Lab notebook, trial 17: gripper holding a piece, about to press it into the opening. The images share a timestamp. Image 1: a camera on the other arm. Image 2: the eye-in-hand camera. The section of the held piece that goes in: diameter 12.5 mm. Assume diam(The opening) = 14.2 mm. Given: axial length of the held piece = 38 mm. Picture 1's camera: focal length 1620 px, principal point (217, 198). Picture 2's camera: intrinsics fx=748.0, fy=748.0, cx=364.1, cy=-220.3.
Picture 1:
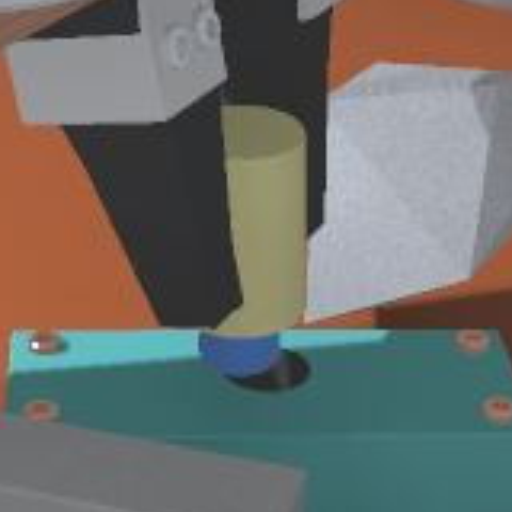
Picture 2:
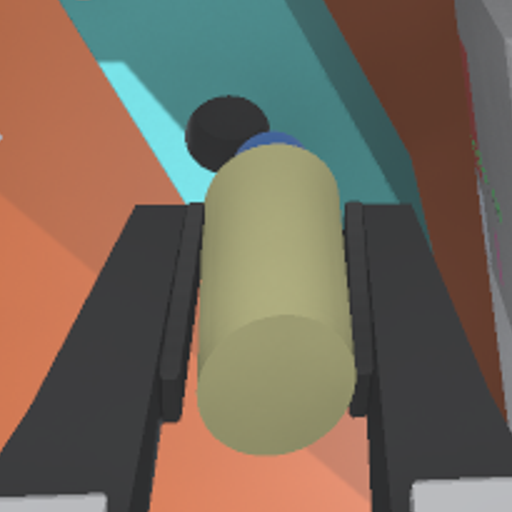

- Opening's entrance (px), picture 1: (266, 367)
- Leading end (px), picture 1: (239, 353)
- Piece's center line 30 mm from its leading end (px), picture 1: (242, 182)
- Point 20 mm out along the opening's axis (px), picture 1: (272, 256)
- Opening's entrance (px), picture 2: (227, 135)
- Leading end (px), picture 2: (270, 165)
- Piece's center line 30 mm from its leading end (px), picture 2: (275, 323)
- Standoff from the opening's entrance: 6.1 mm
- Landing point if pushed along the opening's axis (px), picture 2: (272, 142)
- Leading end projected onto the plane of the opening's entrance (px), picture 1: (237, 387)

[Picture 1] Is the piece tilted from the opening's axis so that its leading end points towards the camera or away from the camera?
Away

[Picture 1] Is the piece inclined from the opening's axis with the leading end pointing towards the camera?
No

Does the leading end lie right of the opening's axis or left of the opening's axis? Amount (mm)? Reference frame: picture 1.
Left, 4.3 mm

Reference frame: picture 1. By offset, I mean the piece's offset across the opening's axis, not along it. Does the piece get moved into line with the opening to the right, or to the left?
right

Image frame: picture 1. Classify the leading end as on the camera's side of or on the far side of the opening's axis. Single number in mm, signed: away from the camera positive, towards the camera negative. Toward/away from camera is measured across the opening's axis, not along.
-6.2

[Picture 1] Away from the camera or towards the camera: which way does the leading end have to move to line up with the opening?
Away

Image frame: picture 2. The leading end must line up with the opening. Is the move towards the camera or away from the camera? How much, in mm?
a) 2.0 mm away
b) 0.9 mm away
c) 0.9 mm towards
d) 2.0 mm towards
c

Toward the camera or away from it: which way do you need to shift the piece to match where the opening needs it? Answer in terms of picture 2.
Toward
